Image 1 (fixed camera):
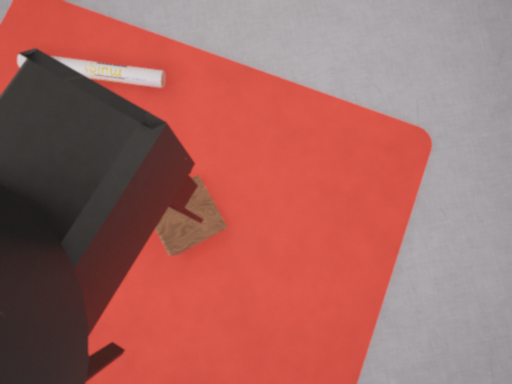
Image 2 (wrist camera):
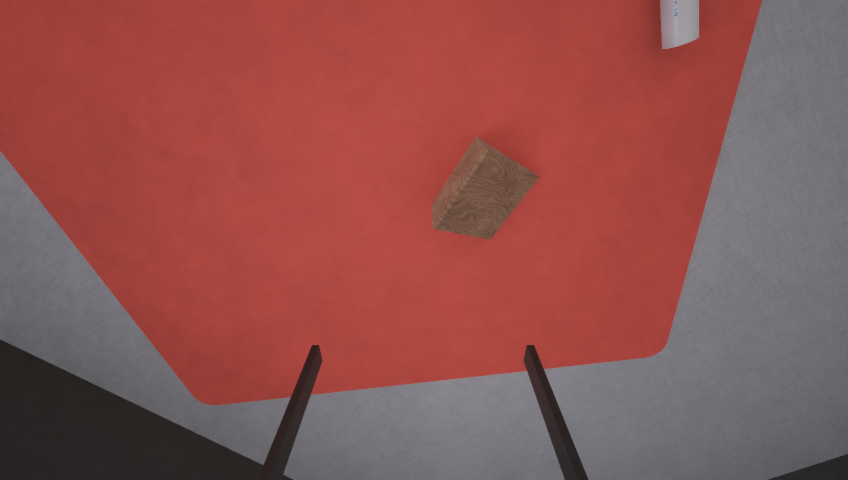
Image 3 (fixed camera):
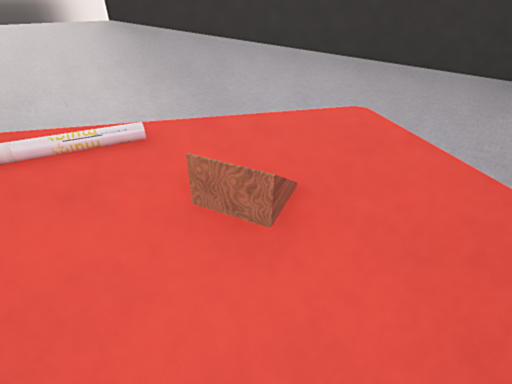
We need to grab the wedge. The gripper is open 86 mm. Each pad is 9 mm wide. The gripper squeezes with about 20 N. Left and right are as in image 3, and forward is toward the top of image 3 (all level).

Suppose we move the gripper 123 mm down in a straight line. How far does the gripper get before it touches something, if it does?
About 108 mm
